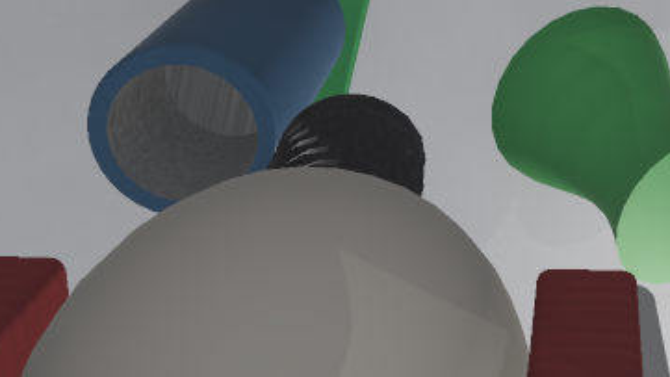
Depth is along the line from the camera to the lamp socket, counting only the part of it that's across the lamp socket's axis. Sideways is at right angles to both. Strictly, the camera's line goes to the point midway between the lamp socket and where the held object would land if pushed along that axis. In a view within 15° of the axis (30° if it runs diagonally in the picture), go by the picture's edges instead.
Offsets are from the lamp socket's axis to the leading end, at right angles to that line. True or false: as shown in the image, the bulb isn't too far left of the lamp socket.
True
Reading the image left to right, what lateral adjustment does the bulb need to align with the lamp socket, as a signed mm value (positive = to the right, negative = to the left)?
-18.3 mm
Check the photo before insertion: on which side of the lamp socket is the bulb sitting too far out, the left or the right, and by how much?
The right, 18.3 mm
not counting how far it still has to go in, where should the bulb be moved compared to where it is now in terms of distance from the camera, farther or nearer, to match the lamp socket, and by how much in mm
farther, 13.8 mm
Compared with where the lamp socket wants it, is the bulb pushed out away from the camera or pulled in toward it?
Pulled in
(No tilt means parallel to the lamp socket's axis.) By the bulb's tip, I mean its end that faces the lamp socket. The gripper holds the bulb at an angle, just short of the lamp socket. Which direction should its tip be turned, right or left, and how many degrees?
Right, 5 degrees
